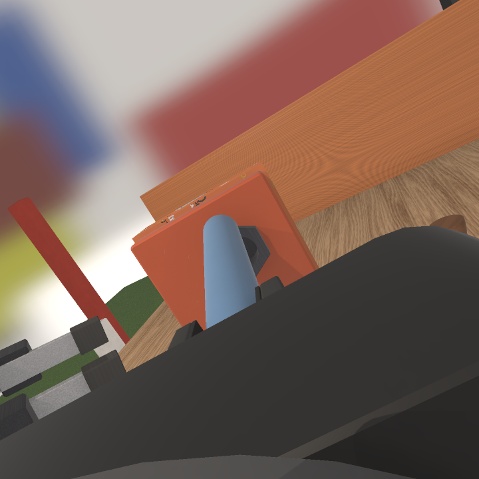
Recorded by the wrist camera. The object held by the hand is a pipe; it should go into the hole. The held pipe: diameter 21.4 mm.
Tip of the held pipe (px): (220, 231)
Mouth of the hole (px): (240, 253)
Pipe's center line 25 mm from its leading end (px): (223, 245)
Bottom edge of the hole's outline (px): (240, 270)
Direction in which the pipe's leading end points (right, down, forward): [-0.11, -0.31, 0.94]
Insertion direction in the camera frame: [0.00, -0.24, 0.97]
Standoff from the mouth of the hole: 3 mm
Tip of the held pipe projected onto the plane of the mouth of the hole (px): (221, 230)

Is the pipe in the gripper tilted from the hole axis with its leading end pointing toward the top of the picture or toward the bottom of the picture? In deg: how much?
4.6° up

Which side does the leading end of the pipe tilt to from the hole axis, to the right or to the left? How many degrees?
6.7° left

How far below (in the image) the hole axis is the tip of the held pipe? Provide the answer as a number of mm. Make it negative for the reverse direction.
-15

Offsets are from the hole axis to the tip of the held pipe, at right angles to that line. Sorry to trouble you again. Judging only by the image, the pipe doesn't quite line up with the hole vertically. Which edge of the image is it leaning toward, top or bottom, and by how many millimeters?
Top, 15 mm
